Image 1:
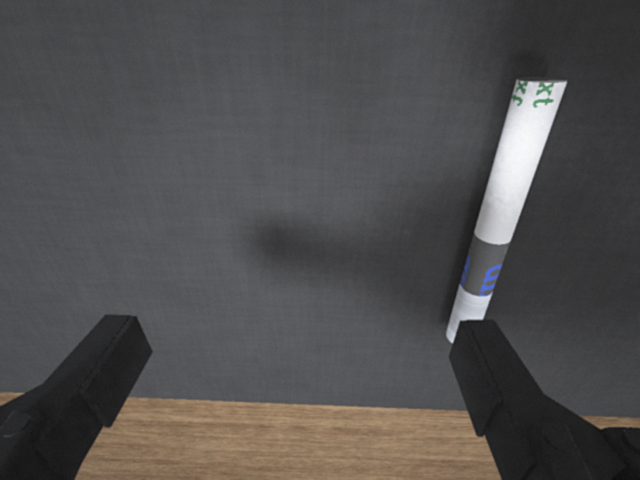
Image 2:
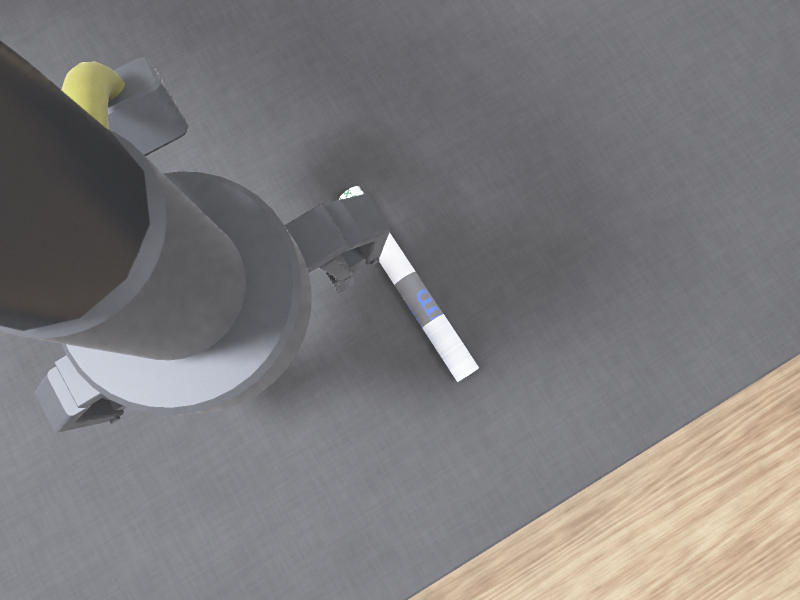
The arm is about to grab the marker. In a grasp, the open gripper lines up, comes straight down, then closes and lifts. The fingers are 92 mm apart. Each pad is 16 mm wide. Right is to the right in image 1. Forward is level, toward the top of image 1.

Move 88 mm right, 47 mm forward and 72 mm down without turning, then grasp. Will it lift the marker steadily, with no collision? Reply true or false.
true
